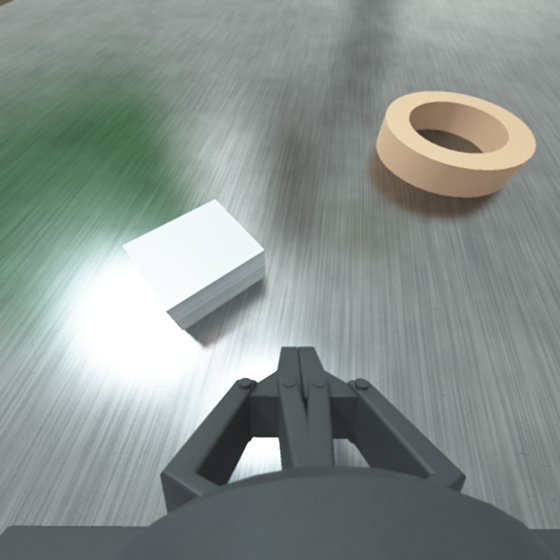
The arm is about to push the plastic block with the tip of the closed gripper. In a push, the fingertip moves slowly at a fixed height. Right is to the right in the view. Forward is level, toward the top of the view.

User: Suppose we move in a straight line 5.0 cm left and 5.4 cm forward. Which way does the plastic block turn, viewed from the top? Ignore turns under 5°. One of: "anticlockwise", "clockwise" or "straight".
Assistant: straight

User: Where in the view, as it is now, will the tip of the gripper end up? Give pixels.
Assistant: (204, 265)
